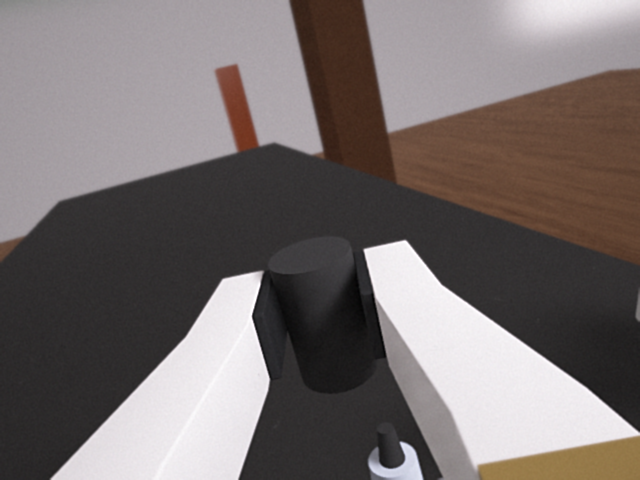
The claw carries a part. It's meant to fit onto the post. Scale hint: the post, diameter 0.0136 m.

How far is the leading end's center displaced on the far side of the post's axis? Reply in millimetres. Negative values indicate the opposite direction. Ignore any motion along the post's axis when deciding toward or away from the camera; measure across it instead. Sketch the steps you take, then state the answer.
Leading end at [339, 369], post at [385, 427]
Gap along the axis ≈ 19.6 mm
Pushed straight on, it lands at [356, 436]
Its miss has a component of 1.3 px toward the camera
Scale that way ≈ 2.73 px/mm
Offset = 1.3 / 2.73 = 0.5 mm
Answer: -0.5
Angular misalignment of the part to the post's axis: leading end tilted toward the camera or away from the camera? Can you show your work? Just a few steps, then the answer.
If it were straight, the part would be seen about 58° from end-on
It's seen about 55° from end-on
Its top leans 58 - 55 = 3° toward the camera, so its leading end points away from the camera
Answer: Away
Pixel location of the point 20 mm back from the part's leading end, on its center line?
[319, 294]
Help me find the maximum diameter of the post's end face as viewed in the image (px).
16
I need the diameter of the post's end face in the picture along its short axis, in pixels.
11
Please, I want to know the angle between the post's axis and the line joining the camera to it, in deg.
51
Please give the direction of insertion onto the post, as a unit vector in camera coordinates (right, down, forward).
[0.22, 0.92, 0.32]
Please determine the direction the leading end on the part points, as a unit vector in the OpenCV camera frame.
[0.23, 0.91, 0.35]
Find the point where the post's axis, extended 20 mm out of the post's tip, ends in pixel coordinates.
[369, 359]
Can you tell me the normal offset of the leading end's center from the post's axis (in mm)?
7.4
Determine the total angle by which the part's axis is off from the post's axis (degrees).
2
